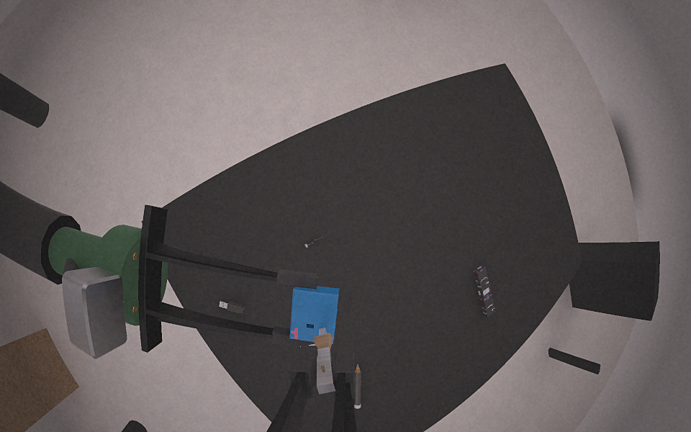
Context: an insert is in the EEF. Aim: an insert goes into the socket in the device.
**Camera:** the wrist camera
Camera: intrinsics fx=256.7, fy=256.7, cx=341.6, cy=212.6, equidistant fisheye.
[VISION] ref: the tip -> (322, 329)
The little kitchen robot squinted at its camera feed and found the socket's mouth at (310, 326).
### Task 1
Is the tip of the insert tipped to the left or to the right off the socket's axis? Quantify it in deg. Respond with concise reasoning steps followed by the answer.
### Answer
Tip at (322, 329)
50 mm back along its center line: (325, 374)
If it were straight, that would be at (309, 373)
The difference has a component of 15.0 px to the right
At about 2.66 px/mm, that's 15.0 / 2.66 = 5.6 mm
Its back end leans asin(5.6 / 50) = 6° that way, so its tip points to the left
So: 6 deg left

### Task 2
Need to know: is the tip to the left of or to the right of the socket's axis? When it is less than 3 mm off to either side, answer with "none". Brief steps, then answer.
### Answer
Tip at (322, 329), socket at (310, 326)
Gap along the axis ≈ 0.3 mm
Pushed straight in, it lands at (322, 329)
Its miss has a component of 12.8 px to the right
Scale that way ≈ 1.79 px/mm
Offset = 12.8 / 1.79 = 7.2 mm
So: Right
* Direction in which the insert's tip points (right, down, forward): [-0.09, 0.09, 0.99]
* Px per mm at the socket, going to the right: 1.8
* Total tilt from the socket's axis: 7 deg
